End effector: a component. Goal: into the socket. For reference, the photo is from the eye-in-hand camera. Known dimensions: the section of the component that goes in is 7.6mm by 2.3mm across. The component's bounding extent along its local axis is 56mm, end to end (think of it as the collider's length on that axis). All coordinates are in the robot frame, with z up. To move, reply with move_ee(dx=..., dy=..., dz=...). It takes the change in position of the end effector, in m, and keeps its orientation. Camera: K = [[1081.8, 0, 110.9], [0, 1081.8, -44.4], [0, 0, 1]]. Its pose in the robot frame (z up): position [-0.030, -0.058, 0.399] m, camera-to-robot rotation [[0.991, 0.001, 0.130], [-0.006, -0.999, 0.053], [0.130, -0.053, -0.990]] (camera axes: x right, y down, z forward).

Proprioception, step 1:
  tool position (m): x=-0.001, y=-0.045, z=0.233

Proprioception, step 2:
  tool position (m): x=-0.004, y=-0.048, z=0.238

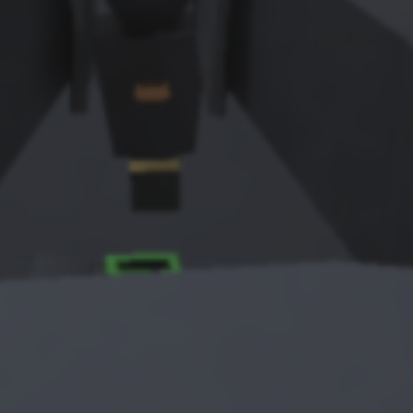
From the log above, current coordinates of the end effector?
x=-0.004, y=-0.048, z=0.238
